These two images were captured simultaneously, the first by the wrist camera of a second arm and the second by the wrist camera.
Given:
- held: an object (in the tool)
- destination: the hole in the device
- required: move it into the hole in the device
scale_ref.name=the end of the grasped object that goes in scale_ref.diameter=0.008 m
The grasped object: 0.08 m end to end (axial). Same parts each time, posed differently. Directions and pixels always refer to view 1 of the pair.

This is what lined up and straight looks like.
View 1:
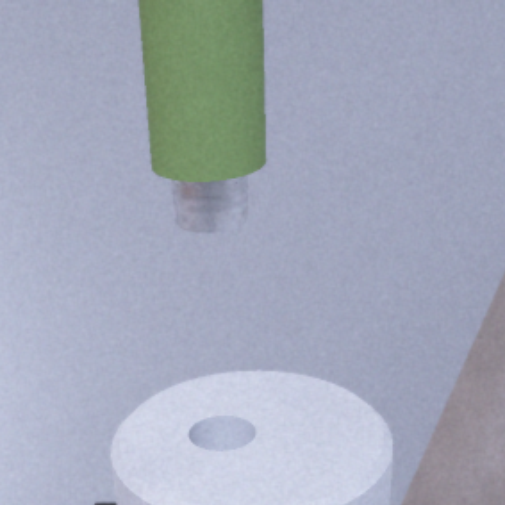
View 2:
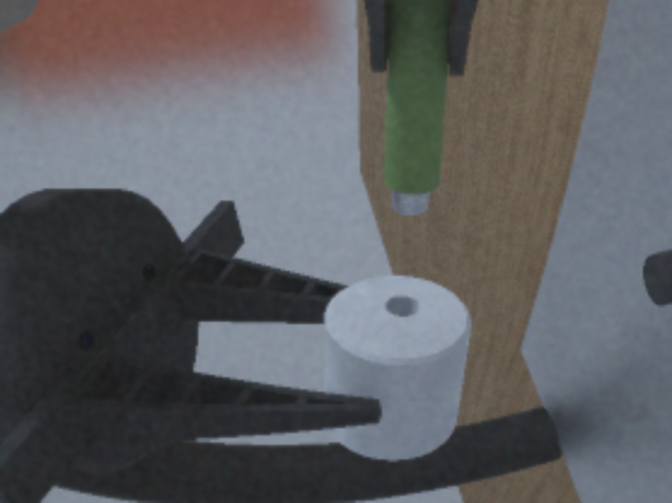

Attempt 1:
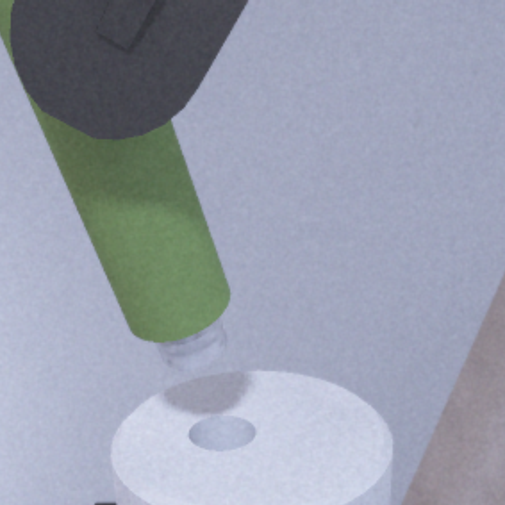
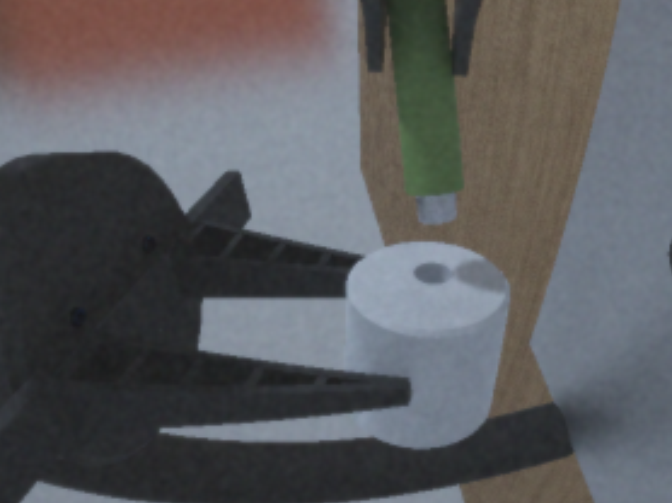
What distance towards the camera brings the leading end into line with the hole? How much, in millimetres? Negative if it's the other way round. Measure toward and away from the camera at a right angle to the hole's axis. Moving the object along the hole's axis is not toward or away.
-0.3

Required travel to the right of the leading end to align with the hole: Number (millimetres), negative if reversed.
+2.6
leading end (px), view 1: (195, 348)
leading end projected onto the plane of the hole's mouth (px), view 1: (200, 435)

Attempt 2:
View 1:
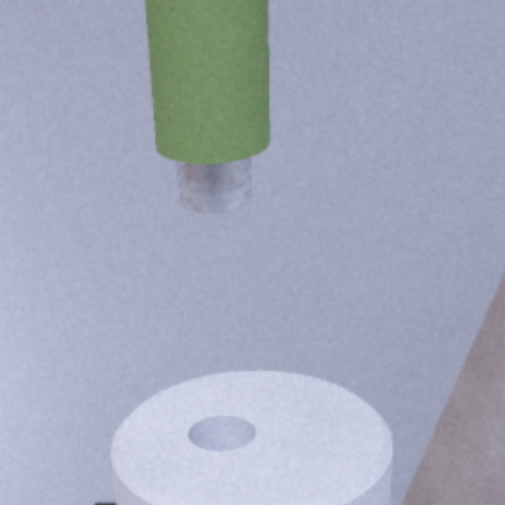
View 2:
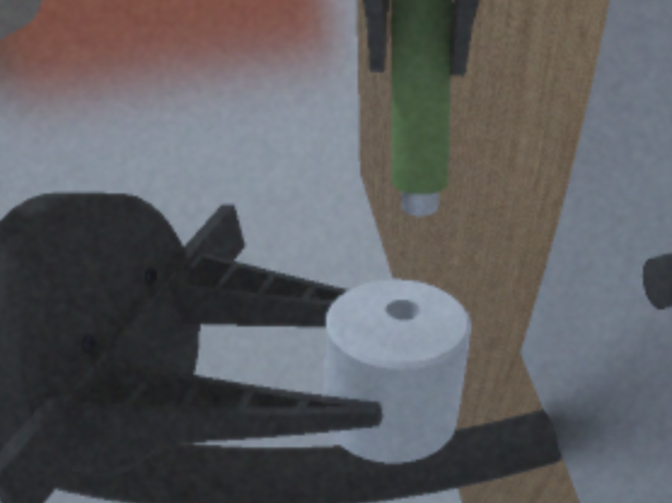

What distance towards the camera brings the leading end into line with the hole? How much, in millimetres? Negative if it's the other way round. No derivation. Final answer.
+2.1

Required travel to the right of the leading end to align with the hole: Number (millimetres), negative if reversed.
-0.5
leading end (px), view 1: (215, 200)
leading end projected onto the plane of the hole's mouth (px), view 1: (225, 423)

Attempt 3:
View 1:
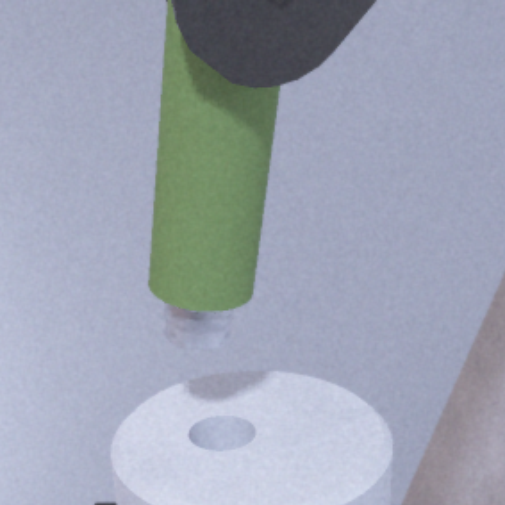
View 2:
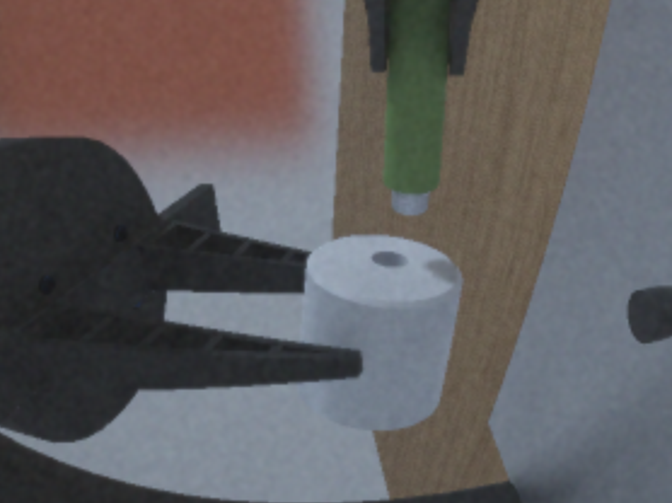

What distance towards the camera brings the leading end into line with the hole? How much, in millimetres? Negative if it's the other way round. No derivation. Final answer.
+2.6

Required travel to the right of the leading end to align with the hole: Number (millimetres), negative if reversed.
+2.5
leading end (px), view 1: (196, 334)
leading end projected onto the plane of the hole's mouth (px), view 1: (201, 423)
